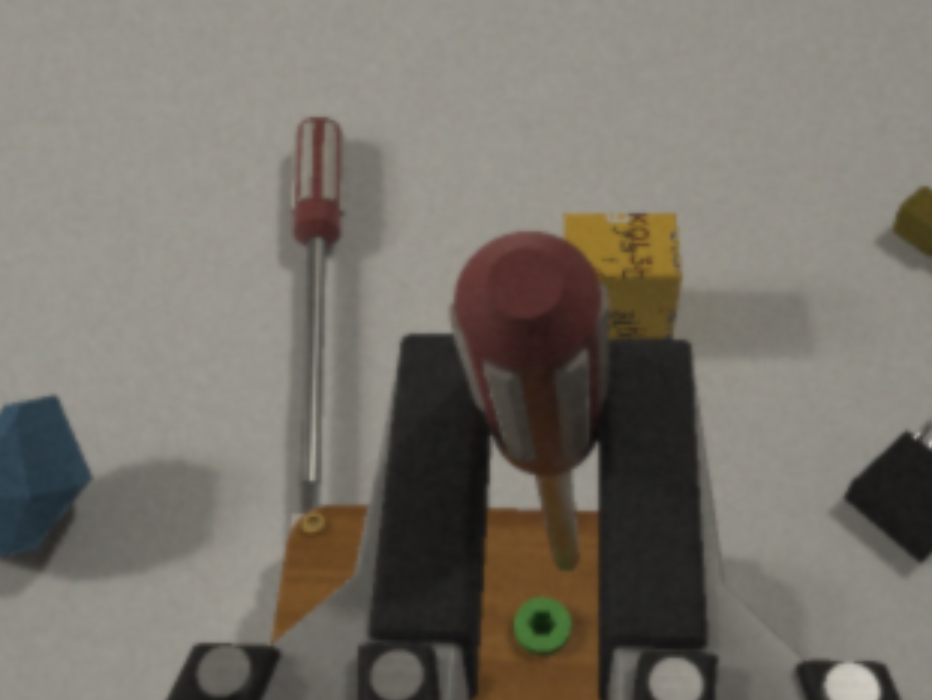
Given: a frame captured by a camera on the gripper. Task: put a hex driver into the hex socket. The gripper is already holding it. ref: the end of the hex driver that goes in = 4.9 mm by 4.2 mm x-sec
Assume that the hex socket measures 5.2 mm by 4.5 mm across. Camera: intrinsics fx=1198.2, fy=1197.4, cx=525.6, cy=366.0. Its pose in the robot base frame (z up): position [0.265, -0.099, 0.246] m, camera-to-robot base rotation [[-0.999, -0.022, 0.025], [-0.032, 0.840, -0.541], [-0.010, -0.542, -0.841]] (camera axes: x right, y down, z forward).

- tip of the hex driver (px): [566, 559]
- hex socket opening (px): [542, 623]
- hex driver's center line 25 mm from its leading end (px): [561, 530]
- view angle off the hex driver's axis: 11 deg
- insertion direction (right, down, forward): [0.01, 0.54, 0.84]
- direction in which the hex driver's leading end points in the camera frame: [0.06, 0.34, 0.94]
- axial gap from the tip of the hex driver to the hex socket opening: 24 mm
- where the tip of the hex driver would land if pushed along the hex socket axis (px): [564, 610]
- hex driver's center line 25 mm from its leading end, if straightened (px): [569, 495]
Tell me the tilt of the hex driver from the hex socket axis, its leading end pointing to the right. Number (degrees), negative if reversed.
2
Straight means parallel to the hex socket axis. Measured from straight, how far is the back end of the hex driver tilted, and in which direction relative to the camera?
13°, toward the camera
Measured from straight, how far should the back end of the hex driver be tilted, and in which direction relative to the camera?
13°, away from the camera
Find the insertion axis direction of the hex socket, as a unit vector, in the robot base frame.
[0.00, 0.00, -1.00]
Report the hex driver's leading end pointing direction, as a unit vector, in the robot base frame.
[-0.04, -0.23, -0.97]
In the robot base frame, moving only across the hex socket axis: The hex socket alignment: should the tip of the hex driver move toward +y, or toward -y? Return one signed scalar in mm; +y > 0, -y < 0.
3
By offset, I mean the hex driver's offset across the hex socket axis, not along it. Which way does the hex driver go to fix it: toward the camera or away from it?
Toward the camera, 3 mm.
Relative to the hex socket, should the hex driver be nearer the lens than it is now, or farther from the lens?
Nearer
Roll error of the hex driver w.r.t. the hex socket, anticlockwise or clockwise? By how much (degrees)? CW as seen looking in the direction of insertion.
Can't tell exactly from this view: somewhere between 24 deg clockwise and 5 deg anticlockwise. I'd look again from closer, or from another side.
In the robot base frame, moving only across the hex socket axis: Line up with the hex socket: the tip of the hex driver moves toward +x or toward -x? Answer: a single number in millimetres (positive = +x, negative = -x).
4
